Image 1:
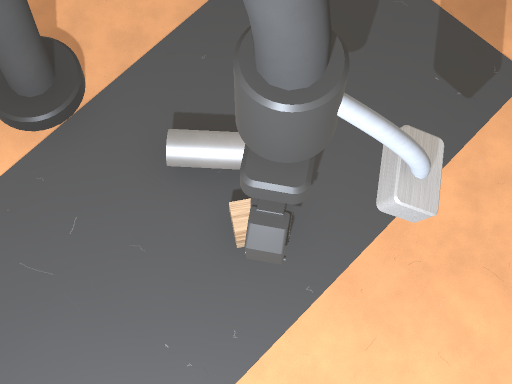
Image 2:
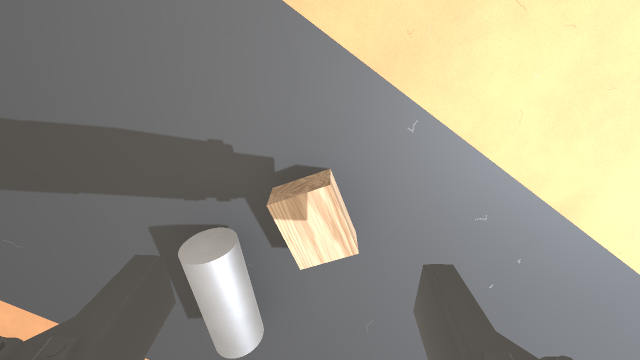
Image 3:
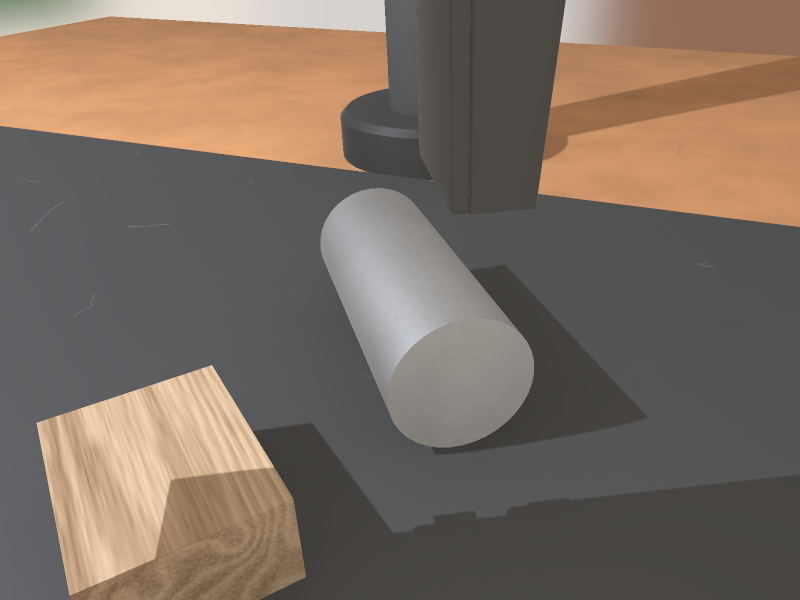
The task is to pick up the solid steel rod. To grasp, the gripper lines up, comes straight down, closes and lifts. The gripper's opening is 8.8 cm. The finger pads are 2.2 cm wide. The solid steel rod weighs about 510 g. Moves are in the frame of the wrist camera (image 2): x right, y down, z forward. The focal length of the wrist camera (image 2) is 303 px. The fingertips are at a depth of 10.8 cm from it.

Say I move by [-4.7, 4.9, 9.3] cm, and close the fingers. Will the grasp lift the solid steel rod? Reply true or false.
true

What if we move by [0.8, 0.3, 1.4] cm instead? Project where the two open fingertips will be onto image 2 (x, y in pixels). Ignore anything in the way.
[208, 275] and [427, 282]

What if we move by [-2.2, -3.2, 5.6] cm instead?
[181, 187] and [344, 191]
